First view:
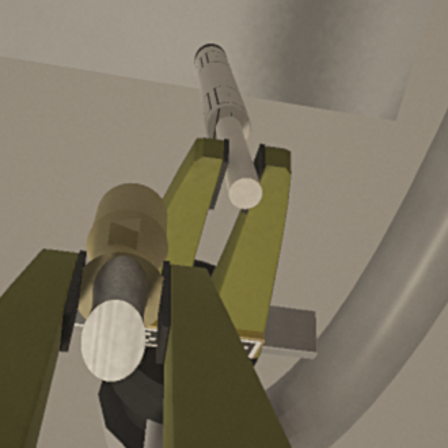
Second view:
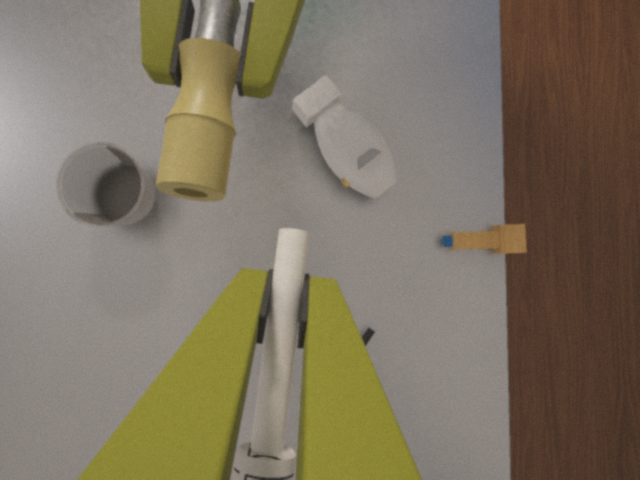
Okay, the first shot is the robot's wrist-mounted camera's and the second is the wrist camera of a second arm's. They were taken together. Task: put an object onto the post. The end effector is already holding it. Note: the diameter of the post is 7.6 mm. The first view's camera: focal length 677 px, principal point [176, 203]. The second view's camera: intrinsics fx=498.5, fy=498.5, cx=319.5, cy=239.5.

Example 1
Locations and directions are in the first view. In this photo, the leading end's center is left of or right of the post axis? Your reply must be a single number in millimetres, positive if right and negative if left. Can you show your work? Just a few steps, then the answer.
Leading end at [132, 215], post at [245, 193]
Gap along the axis ≈ 4.8 mm
Pushed straight on, it lands at [133, 206]
Its miss has a component of 112.7 px left
Scale that way ≈ 4.32 px/mm
Offset = 112.7 / 4.32 = 26.1 mm
So: -26.1

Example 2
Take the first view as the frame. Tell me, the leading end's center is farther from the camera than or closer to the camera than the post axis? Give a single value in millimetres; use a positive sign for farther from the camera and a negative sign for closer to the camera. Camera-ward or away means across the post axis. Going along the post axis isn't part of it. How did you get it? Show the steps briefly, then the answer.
The first view: leading end at [132, 215], post at [245, 193]
The second view: leading end at [190, 192], post at [294, 231]
Let g be the gap along the axis, d the offset away from the first view's camera, and s the offset to the right in the first view
s ≈ -26.1 mm
In the first view it looks -1.7 mm out along the axis: 0.39 g + 0.9 d + 0.2 s = -1.7
In the second view it looks 6.0 mm out along the axis: 0.98 g + 0.17 d - 0.04 s = 6.0
Solving: g = 4.7 mm, d = 1.9 mm
So: 1.9

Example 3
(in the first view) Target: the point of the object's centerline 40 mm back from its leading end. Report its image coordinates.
[118, 309]

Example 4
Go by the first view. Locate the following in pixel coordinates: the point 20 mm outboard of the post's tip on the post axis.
[255, 230]

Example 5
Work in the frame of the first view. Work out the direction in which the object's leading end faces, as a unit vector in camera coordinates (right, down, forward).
[0.00, -0.39, 0.92]

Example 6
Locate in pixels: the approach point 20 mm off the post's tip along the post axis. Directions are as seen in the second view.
[304, 155]

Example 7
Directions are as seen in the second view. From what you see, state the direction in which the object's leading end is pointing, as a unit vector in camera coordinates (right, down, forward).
[-0.11, 0.98, -0.17]

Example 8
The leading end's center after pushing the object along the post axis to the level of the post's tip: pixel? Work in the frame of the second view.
[187, 212]
